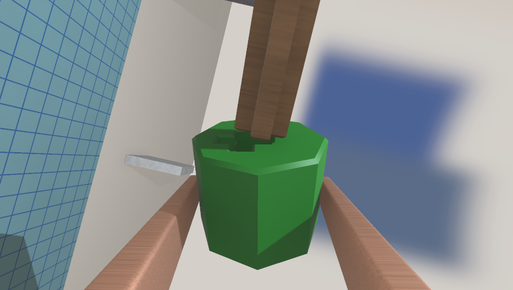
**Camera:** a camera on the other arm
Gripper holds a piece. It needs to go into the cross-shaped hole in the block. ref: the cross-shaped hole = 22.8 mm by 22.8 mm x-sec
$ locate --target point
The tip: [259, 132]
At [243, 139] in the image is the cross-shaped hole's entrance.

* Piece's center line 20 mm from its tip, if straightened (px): [260, 84]
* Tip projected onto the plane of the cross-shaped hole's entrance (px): [259, 139]
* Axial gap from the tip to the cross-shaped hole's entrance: 3.4 mm
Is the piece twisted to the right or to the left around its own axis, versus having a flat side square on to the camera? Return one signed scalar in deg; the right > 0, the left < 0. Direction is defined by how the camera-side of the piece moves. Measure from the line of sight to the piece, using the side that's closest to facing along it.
+3.6
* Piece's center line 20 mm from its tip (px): [269, 85]
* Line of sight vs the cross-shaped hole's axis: 67.4°
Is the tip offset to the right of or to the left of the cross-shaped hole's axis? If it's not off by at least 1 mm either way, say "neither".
Right
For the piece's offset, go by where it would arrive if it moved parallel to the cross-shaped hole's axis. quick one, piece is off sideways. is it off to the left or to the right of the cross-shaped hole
to the right
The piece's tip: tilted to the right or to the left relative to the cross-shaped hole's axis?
Left
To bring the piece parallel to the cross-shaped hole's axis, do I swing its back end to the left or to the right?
Left
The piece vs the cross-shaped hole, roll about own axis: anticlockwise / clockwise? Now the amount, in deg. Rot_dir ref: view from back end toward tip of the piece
Anticlockwise, 0.6°
